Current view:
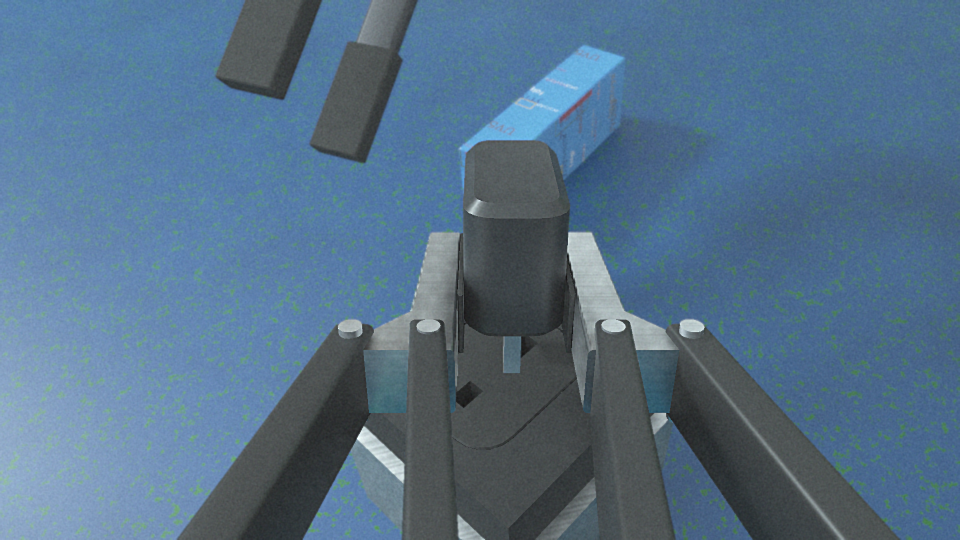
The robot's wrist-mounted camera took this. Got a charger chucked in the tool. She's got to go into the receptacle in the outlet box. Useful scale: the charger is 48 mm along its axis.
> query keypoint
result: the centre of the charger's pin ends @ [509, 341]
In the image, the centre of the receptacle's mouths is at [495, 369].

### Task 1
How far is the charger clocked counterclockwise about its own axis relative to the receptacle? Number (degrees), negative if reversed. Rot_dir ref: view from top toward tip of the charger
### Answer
45.5

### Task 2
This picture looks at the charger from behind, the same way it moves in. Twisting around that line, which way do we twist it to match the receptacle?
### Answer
Clockwise.

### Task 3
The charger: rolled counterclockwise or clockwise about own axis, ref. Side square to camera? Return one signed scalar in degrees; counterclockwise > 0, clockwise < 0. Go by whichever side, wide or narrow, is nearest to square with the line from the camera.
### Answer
2.8

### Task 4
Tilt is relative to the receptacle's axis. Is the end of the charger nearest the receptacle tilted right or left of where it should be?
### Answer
left

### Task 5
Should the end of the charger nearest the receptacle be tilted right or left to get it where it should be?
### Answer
right

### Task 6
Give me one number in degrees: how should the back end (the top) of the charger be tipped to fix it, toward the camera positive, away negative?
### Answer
+17.0°

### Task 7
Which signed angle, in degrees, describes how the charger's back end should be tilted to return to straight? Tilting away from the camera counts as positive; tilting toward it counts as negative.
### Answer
-17.0°
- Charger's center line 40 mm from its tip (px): [513, 201]
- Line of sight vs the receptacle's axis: 36.5°
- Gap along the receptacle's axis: 11.5 mm
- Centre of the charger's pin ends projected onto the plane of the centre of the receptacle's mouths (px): [511, 368]
